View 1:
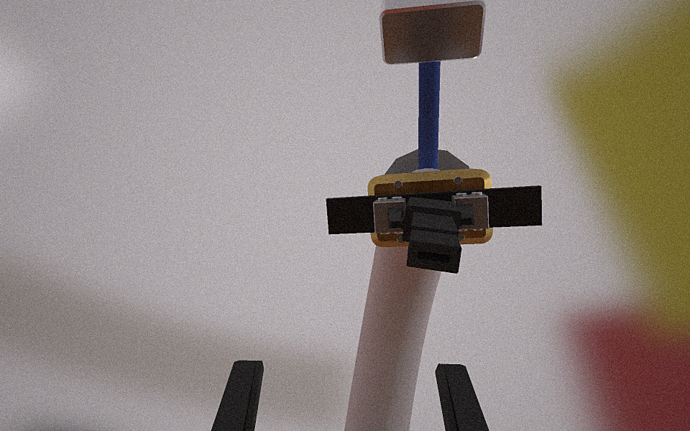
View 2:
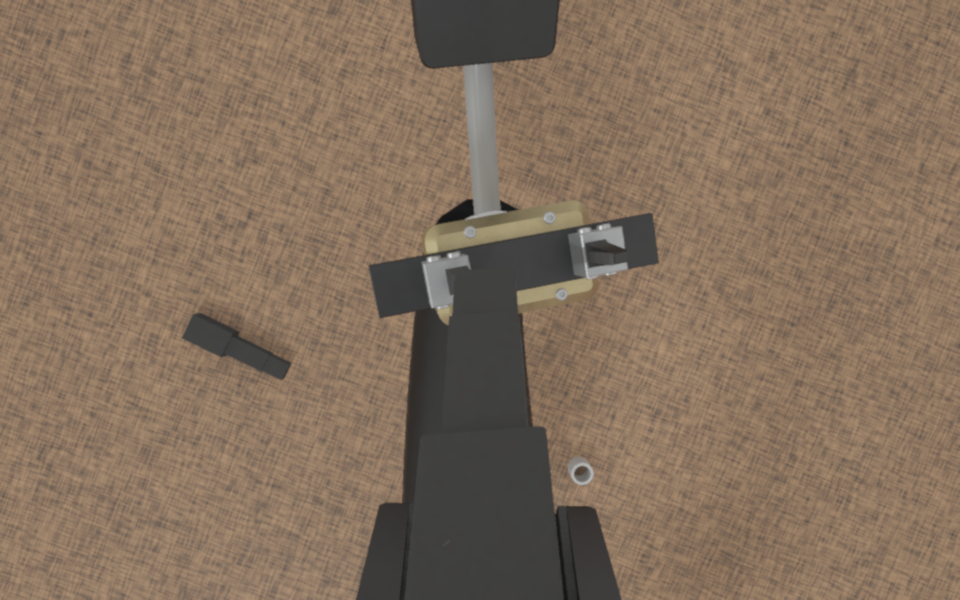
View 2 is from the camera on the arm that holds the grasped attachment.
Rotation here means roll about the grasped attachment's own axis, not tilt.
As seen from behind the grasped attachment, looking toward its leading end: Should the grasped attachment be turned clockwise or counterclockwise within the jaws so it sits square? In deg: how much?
10 deg clockwise
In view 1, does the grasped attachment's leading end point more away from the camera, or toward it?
Toward
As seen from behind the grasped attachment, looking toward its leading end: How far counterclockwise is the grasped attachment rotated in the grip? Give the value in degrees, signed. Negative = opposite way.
10
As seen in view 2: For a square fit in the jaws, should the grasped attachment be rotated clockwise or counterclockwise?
Clockwise
